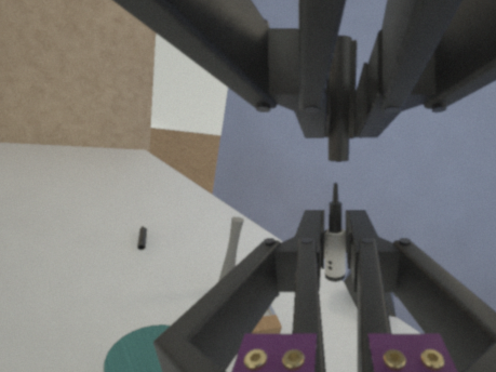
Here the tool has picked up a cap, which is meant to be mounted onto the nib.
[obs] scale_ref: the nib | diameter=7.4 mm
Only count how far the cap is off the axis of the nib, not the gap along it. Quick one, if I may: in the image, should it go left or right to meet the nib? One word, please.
left
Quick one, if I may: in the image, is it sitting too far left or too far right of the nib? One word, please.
right
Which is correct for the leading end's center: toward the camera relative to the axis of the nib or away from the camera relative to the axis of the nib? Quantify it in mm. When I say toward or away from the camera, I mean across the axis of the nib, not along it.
Can't tell exactly from this view: somewhere between 9.0 mm toward and 2.0 mm away. A closer look or another angle would help.
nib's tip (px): (335, 182)
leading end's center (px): (338, 160)
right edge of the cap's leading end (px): (349, 160)
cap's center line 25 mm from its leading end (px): (339, 104)
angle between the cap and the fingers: 71°
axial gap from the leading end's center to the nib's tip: 11.2 mm
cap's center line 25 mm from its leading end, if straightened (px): (339, 104)
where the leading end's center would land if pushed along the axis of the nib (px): (338, 183)
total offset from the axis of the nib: 1.5 mm
